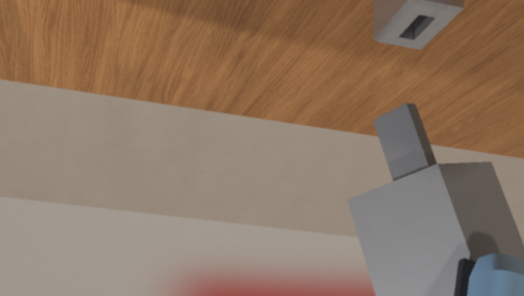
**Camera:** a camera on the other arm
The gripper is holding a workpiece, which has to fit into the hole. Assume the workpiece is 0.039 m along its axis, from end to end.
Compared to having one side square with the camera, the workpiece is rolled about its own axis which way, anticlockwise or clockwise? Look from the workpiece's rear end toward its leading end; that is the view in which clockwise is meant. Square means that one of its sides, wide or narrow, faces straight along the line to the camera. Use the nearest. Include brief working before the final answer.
Across its leading end, its midline runs from (377, 120) to (411, 102)
Square to the camera, that would run from (372, 118) to (415, 104)
So it's rolled about 33° anticlockwise
So: Anticlockwise
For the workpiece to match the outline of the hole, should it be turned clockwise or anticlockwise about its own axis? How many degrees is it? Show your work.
Across its leading end, its midline runs from (377, 120) to (411, 102)
Matched to the hole, that would run from (384, 119) to (403, 103)
So it's rolled about 25° clockwise
So: Anticlockwise, 25°
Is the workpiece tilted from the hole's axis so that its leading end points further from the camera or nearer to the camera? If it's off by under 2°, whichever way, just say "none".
Nearer
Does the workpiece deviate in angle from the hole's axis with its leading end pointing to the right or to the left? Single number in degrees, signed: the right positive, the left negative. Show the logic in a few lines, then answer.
Leading end at (393, 111)
10 mm back along its center line: (422, 196)
If it were straight, that would be at (396, 196)
The difference has a component of 26.8 px to the right
At about 9.71 px/mm, that's 26.8 / 9.71 = 2.8 mm
Its rear end leans asin(2.8 / 10) = 16° that way, so its leading end points to the left
So: -16
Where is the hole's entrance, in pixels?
(416, 27)
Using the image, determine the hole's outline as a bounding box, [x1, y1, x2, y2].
[398, 14, 436, 40]
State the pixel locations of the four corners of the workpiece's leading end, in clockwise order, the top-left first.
(372, 119), (406, 102), (415, 103), (381, 120)
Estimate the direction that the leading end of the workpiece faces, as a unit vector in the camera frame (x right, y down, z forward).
[-0.22, -0.92, 0.33]
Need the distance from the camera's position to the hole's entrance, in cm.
7.7 cm
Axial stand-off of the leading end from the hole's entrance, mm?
11.1 mm
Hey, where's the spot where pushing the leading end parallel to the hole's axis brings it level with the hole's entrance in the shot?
(391, 28)
